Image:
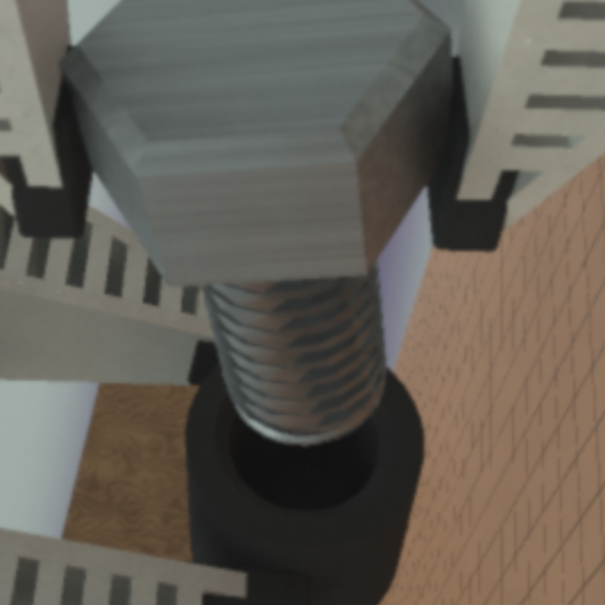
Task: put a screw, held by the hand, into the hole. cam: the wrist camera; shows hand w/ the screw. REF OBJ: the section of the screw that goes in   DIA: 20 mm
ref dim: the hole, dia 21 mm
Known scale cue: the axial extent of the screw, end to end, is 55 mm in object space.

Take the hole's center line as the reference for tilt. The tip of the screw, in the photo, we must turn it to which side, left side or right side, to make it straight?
left
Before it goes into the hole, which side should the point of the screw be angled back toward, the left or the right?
It should be angled back toward the left.
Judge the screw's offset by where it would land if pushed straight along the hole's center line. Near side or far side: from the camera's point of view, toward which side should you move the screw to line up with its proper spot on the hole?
Far side
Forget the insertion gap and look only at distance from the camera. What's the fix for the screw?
Move it away from the camera.
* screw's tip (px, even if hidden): [307, 378]
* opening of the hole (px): [304, 433]
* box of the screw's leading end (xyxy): [234, 318, 381, 442]
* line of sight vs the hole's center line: 30°
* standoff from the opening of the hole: 20.0 mm
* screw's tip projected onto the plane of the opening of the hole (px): [299, 459]
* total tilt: 8°
